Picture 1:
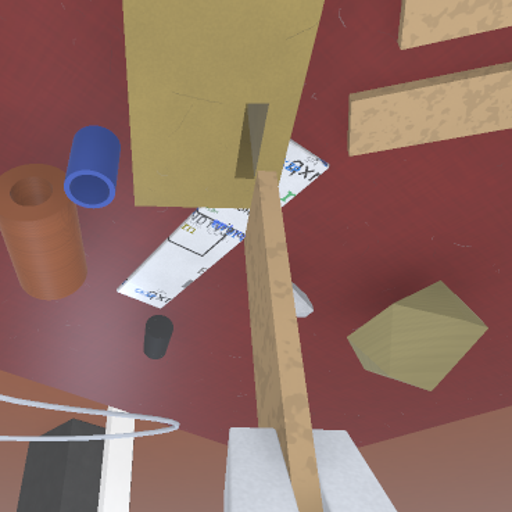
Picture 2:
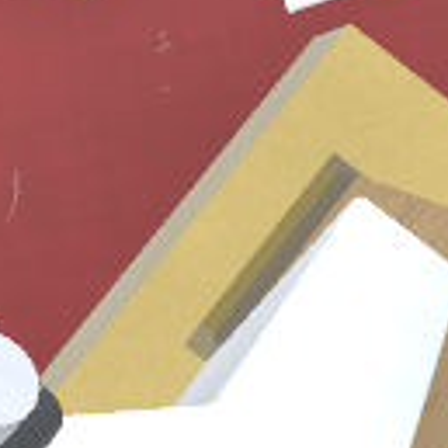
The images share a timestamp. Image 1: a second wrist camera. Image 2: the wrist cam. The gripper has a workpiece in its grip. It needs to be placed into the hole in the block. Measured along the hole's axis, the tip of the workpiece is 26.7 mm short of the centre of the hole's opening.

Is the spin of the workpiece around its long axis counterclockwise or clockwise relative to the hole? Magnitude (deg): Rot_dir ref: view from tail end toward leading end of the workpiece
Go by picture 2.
0.0 degrees
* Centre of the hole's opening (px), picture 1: (250, 143)
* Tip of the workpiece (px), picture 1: (258, 207)
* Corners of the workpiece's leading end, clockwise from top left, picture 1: (257, 170), (276, 170), (260, 239), (244, 239)
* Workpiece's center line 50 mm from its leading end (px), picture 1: (276, 381)
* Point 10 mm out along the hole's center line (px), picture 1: (252, 166)
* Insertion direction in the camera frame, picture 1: [0.02, -0.82, 0.57]
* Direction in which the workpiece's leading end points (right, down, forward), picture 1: [0.02, -0.82, 0.57]
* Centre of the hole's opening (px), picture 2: (281, 261)
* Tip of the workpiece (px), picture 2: (296, 290)
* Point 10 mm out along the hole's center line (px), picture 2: (289, 270)
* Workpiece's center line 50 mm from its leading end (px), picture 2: (360, 368)
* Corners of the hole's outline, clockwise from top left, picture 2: (333, 151), (374, 183), (226, 377), (183, 345)
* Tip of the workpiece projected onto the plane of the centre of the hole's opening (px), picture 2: (275, 265)
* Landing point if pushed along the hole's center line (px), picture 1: (252, 141)
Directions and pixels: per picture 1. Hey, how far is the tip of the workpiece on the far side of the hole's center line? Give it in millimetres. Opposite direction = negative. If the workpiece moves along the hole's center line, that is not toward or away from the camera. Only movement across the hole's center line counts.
-0.6
